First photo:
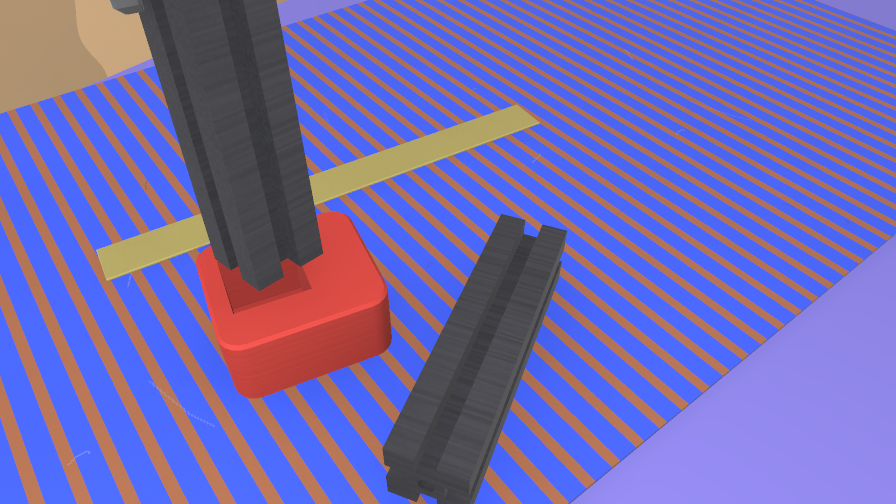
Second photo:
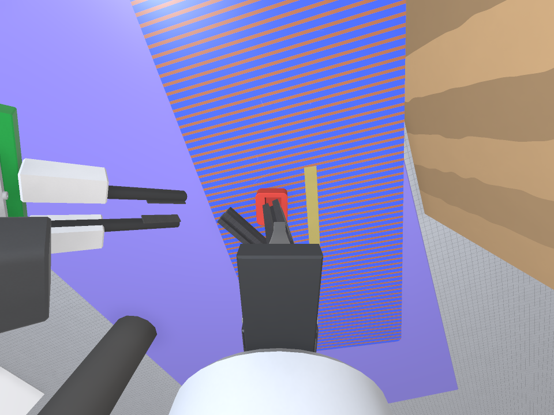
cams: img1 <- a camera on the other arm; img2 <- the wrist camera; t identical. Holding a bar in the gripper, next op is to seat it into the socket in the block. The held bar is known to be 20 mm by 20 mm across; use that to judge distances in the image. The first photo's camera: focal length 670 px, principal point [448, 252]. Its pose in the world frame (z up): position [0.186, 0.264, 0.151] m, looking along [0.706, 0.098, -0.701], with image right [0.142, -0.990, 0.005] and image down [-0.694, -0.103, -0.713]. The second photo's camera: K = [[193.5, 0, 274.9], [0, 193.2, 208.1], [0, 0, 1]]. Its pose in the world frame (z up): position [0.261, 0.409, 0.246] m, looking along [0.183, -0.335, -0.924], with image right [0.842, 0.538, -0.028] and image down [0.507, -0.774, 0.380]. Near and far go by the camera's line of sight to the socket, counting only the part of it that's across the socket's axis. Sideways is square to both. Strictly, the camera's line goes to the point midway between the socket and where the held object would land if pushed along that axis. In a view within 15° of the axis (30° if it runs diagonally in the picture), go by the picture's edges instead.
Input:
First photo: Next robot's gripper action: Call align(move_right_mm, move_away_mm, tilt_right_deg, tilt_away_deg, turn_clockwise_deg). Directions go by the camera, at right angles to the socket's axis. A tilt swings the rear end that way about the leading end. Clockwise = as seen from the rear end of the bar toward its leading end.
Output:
align(-2.7, -0.4, 0, -8, 22)
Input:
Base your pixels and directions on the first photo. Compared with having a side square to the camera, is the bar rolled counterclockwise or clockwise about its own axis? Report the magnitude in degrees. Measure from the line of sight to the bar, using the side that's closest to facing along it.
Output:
counterclockwise, 27°
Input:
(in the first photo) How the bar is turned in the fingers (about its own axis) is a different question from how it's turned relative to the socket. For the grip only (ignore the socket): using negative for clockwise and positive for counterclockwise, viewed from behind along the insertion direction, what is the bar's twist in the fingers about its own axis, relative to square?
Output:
22°
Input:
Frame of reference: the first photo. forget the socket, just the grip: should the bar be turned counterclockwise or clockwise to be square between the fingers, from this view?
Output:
clockwise
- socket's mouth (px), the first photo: [263, 274]
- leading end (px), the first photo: [269, 256]
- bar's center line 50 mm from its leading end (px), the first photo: [223, 73]
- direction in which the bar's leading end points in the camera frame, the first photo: [0.04, 0.80, 0.61]
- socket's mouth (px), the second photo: [273, 205]
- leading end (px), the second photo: [273, 208]
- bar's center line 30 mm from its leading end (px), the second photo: [275, 219]
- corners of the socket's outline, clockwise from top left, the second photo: [264, 197], [281, 197], [281, 212], [265, 212]
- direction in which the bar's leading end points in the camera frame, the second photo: [-0.10, -0.39, 0.91]
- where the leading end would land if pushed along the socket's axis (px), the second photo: [273, 207]
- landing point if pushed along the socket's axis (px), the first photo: [273, 271]
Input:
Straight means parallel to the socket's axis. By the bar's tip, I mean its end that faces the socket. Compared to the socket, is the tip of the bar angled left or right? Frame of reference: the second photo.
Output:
Left.
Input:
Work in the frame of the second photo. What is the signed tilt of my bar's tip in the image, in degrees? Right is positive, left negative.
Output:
-8°
